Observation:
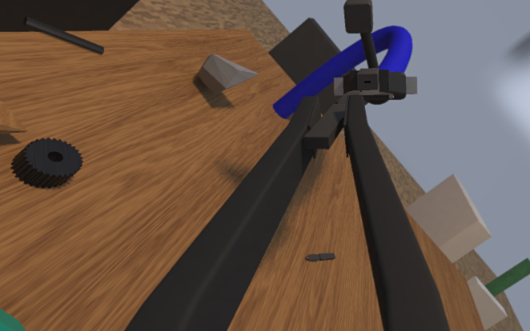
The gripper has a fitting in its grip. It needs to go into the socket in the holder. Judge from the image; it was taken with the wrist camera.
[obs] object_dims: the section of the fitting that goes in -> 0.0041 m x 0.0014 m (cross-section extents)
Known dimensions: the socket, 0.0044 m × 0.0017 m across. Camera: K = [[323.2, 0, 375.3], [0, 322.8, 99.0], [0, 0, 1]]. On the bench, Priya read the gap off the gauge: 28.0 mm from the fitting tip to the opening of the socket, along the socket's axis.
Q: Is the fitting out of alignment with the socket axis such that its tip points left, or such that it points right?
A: Right
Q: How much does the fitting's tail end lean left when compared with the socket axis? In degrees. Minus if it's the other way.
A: 4
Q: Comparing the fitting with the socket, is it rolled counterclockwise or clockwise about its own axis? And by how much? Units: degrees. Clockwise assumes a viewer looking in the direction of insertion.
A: Unclear from this view: probably between 31° clockwise and 8° counterclockwise. A closer look or another angle would help.
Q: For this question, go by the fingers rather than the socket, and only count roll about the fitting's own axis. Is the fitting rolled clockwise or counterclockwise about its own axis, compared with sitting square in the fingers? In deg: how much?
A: Can't tell exactly from this view: somewhere between 32° clockwise and 7° counterclockwise. A closer look or another angle would help.
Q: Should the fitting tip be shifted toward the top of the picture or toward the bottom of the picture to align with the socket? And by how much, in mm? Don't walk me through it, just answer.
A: Up, 0.2 mm
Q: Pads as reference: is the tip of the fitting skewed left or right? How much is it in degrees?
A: Right, 8°
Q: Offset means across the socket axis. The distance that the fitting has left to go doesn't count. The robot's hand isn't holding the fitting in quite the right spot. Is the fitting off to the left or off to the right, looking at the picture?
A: It's off to the left.
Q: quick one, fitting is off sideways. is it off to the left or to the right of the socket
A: to the left
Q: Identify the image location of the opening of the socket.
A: (367, 82)
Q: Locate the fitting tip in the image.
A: (356, 91)
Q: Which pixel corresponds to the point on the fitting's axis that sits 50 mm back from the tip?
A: (335, 118)
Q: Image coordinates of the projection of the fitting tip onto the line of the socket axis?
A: (363, 91)
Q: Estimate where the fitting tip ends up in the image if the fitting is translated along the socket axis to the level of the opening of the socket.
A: (360, 82)
